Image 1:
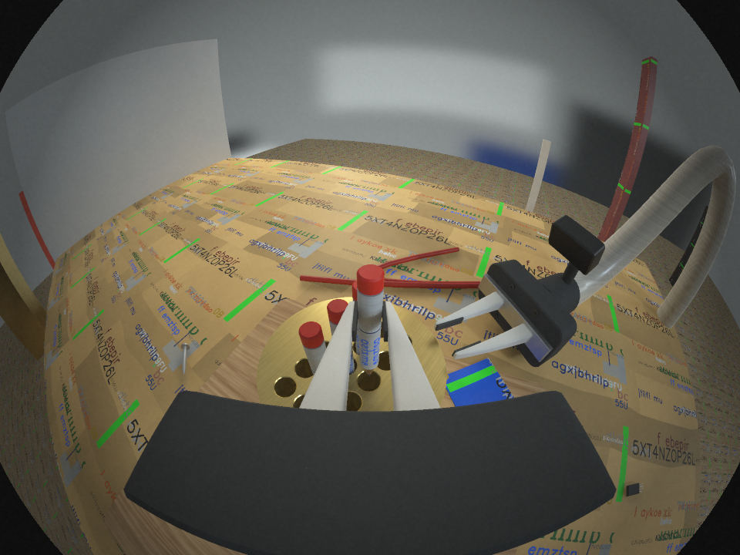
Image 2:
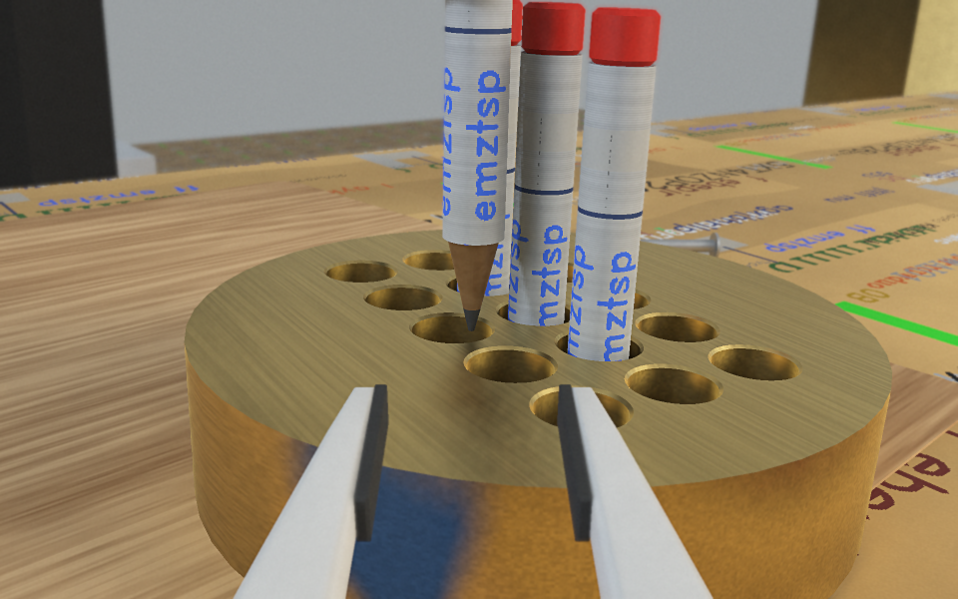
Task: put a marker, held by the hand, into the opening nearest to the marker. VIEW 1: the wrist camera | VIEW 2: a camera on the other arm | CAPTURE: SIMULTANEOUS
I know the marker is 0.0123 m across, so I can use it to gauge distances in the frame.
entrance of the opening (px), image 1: (368, 380)
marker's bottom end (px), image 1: (369, 375)
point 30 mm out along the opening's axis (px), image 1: (368, 359)
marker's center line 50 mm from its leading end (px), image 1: (369, 334)
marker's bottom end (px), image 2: (471, 330)
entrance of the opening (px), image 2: (452, 327)
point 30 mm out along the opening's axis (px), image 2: (456, 185)
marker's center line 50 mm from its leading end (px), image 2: (476, 82)
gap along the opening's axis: 0 mm
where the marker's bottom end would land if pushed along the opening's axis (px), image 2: (471, 330)
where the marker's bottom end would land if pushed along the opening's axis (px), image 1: (369, 375)
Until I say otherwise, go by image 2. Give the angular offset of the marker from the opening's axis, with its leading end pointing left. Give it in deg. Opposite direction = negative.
-1
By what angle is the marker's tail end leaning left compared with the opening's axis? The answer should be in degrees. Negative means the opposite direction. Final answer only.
1
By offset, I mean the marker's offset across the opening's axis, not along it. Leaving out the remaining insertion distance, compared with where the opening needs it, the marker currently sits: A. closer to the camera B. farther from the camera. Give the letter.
A
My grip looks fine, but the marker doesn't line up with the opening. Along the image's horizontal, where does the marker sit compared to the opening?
To the right of it.
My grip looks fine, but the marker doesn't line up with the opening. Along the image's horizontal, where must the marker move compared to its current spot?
To the left of it.
